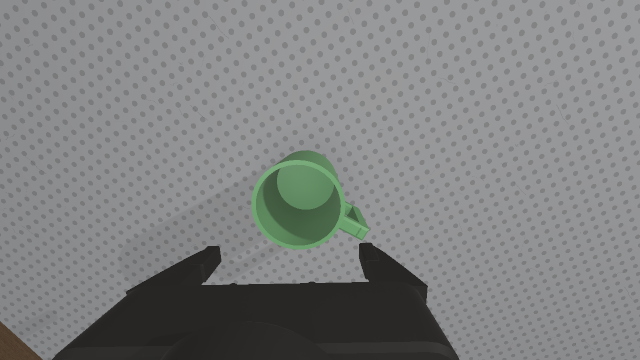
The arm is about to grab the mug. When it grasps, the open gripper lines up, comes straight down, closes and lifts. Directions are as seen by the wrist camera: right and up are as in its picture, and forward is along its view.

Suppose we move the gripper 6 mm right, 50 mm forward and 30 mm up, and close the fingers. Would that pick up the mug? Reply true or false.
true

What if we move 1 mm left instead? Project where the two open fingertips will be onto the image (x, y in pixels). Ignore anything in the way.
[218, 253] and [356, 250]

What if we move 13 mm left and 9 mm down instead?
[201, 267] and [339, 264]
